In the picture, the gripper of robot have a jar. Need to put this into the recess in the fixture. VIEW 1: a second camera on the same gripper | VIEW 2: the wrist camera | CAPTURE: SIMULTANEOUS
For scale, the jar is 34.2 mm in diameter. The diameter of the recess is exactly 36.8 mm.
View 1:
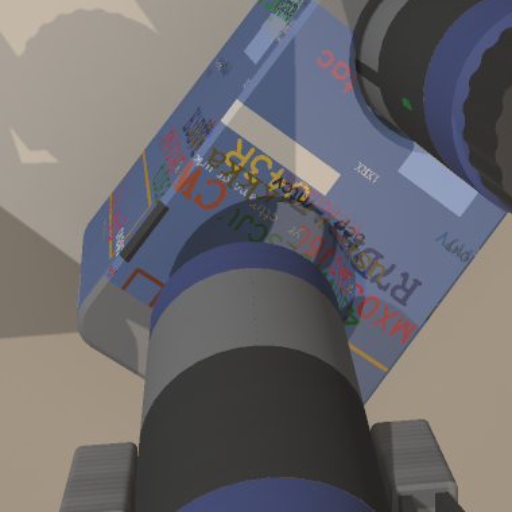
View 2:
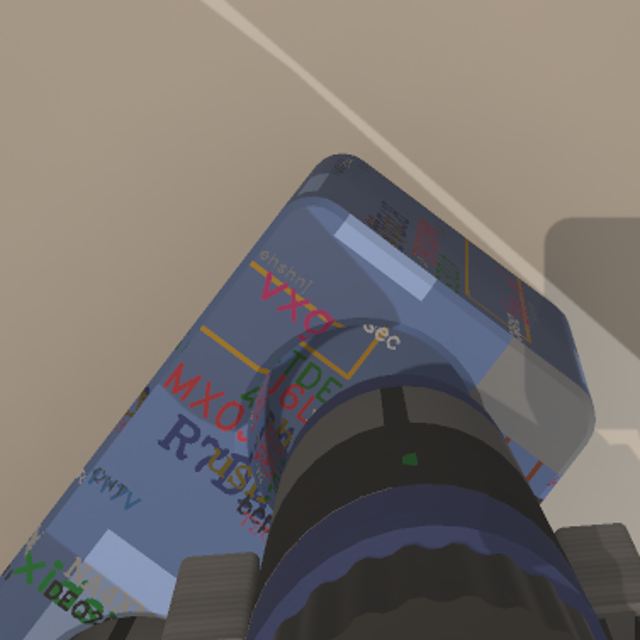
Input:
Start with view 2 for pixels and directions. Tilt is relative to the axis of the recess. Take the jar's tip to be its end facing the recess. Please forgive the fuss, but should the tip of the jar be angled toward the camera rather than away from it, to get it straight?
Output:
Yes
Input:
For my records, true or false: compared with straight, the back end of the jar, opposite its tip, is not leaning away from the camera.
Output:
True
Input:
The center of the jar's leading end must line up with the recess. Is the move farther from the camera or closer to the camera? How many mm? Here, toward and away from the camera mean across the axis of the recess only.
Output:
closer, 0.3 mm
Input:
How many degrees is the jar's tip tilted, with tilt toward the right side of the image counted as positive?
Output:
-4°
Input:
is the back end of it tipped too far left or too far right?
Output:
right
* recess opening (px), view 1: (268, 294)
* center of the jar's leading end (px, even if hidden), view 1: (245, 321)
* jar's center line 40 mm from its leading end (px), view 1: (258, 481)
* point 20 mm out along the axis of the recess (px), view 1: (286, 339)
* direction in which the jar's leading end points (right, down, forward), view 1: [-0.12, -0.27, 0.95]
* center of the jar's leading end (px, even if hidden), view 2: (398, 491)
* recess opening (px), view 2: (362, 443)
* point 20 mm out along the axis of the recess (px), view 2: (349, 499)
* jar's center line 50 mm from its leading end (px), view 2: (416, 629)
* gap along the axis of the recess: 14.4 mm
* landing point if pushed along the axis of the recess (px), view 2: (403, 452)
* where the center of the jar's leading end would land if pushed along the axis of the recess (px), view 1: (235, 289)
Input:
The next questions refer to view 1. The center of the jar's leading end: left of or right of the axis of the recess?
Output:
left
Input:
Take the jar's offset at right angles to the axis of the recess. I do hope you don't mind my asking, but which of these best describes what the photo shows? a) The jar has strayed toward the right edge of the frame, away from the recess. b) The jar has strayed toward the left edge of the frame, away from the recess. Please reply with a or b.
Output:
b
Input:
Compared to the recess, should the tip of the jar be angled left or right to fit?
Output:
Left.
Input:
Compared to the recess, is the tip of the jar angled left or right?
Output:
Right.
